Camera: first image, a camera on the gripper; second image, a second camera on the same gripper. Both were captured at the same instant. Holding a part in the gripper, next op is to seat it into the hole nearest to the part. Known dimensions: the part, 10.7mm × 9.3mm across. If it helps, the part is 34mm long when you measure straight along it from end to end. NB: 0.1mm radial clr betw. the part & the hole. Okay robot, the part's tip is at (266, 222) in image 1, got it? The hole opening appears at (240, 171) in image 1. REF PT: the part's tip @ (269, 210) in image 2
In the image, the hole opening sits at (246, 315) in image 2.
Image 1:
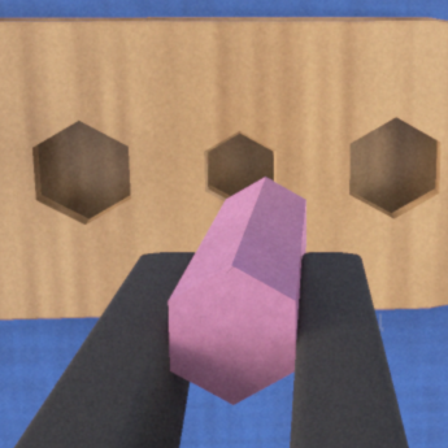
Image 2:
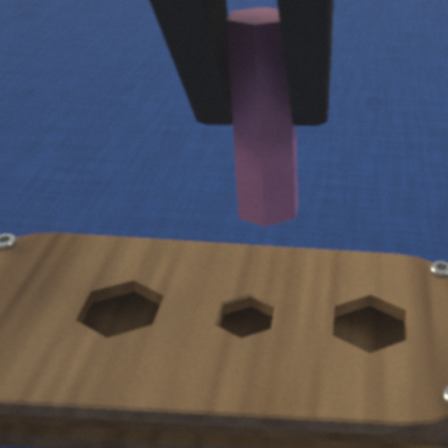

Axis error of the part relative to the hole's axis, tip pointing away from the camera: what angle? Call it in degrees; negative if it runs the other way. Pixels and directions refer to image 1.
4.0

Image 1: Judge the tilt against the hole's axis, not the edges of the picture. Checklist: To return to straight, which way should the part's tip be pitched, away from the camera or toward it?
The tip should be pitched 4.0° toward the camera.

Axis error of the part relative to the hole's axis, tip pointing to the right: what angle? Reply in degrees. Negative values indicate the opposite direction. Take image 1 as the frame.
4.3

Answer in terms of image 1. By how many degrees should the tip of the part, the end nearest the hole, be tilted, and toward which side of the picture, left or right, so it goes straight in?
4.3° to the left
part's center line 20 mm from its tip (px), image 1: (249, 277)
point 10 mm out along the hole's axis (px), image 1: (237, 190)
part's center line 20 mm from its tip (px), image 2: (263, 98)
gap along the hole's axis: 22.8 mm
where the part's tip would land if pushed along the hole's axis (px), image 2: (267, 316)
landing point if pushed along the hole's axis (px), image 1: (266, 171)
